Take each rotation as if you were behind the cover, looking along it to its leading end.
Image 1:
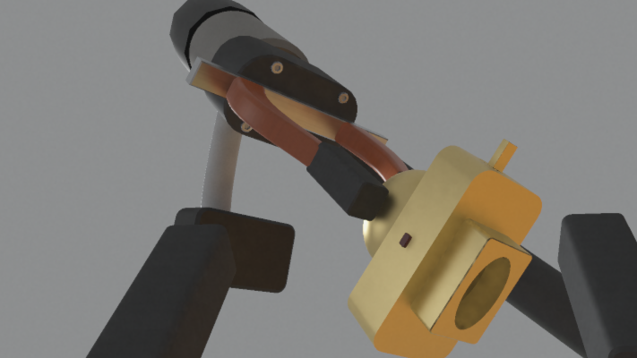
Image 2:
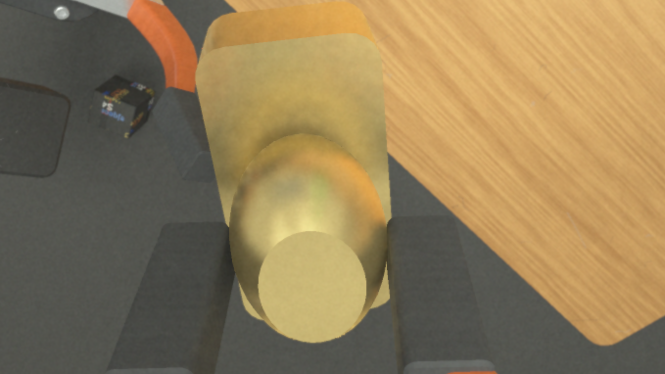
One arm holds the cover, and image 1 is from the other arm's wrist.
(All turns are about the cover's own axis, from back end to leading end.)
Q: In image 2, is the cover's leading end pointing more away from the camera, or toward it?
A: away

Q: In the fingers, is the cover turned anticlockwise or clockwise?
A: anticlockwise
